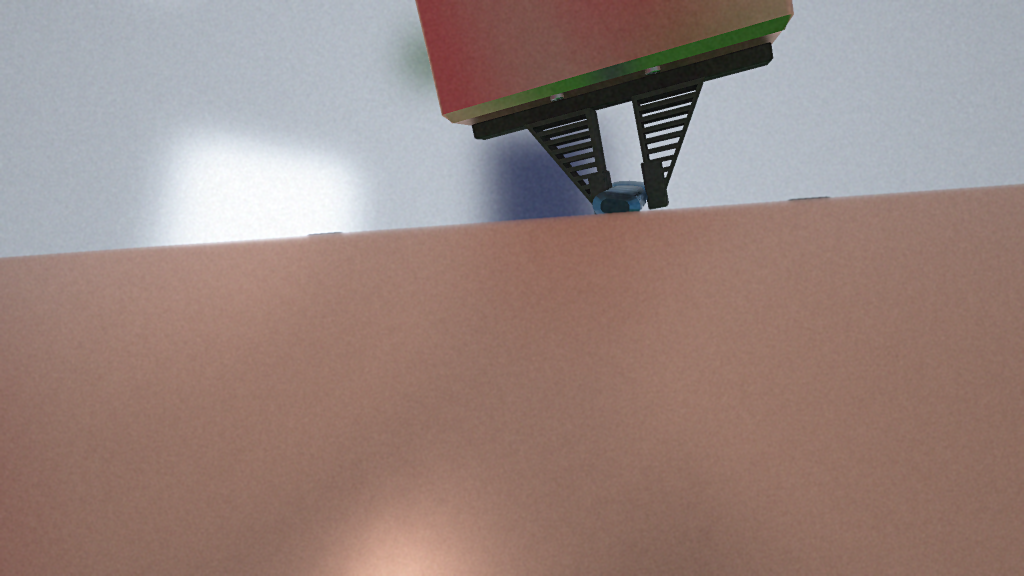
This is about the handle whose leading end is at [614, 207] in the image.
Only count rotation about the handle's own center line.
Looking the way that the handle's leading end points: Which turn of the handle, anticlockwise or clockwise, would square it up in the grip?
Clockwise
